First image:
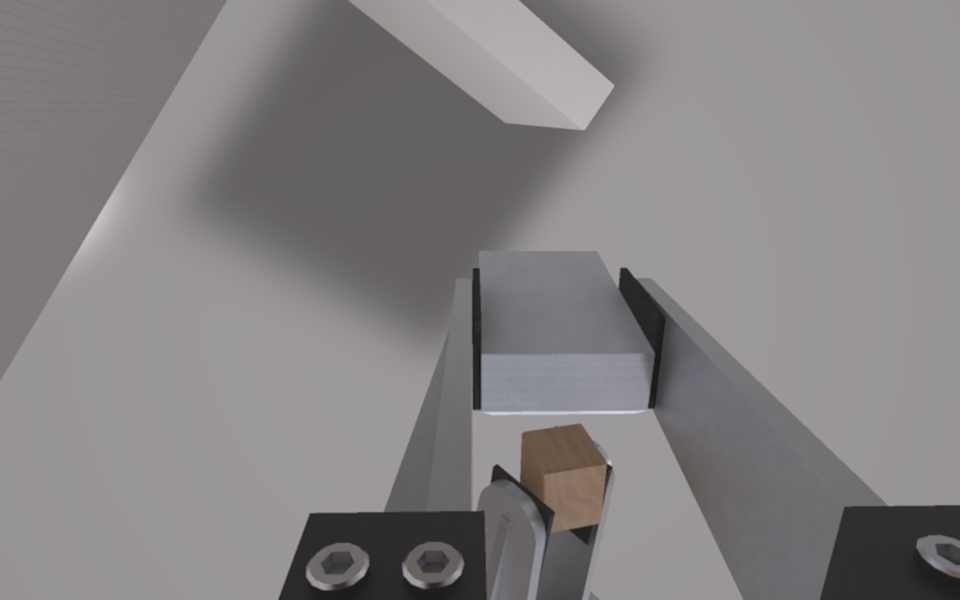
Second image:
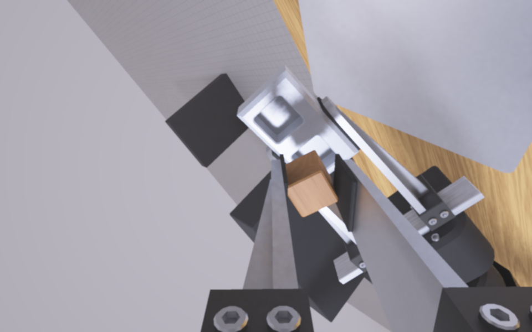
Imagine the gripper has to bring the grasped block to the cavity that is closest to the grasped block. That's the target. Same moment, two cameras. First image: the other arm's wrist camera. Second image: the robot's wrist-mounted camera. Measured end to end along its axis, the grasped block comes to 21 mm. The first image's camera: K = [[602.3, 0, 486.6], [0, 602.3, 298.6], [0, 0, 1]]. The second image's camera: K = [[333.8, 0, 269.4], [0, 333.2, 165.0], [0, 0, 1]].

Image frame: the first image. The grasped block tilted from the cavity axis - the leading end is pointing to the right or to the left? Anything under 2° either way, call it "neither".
neither

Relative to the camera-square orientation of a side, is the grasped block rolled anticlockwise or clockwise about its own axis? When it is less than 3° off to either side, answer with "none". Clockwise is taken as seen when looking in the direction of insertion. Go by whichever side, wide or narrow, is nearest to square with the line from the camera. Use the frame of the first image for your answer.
clockwise

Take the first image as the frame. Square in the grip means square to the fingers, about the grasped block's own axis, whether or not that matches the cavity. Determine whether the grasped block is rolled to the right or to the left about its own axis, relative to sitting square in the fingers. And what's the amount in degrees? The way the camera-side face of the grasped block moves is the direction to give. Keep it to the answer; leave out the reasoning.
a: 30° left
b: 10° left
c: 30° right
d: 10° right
a

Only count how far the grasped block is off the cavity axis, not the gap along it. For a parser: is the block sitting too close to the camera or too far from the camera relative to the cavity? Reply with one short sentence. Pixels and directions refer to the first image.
It is too far from the camera.

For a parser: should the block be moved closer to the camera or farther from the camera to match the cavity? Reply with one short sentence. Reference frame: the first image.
It should be moved closer to the camera.

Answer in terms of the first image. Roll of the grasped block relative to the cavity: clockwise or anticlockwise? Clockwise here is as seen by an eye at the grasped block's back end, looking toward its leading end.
clockwise

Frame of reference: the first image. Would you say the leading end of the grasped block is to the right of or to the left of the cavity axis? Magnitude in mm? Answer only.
right, 0.2 mm

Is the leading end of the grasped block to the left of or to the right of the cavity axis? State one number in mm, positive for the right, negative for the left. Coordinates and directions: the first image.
+0.2
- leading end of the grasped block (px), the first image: (563, 445)
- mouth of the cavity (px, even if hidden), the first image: (566, 382)
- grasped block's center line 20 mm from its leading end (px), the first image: (558, 504)
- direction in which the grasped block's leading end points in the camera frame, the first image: [0.00, -0.91, -0.41]
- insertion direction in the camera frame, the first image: [0.00, -0.91, -0.41]
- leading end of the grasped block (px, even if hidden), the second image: (306, 171)
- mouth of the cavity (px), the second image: (315, 157)
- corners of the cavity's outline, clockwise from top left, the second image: (290, 157), (317, 134), (340, 158), (312, 179)
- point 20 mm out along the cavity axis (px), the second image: (320, 175)
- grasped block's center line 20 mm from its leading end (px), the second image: (311, 194)
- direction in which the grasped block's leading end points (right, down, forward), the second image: [-0.01, -0.47, 0.88]
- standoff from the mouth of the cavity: 25.2 mm
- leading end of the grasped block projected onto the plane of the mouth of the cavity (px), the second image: (301, 148)
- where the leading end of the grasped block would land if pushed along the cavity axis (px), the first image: (568, 362)
